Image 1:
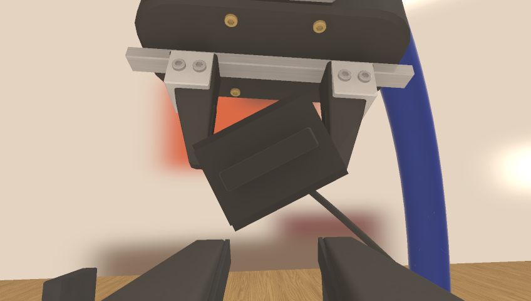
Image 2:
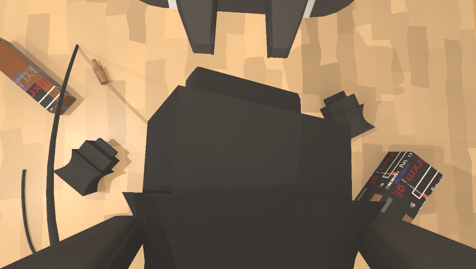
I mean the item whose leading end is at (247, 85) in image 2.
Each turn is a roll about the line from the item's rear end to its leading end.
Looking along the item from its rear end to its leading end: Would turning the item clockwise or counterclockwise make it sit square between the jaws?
Counterclockwise

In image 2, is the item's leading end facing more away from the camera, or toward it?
Away

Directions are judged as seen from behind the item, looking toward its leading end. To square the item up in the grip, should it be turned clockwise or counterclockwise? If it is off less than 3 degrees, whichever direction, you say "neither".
Counterclockwise
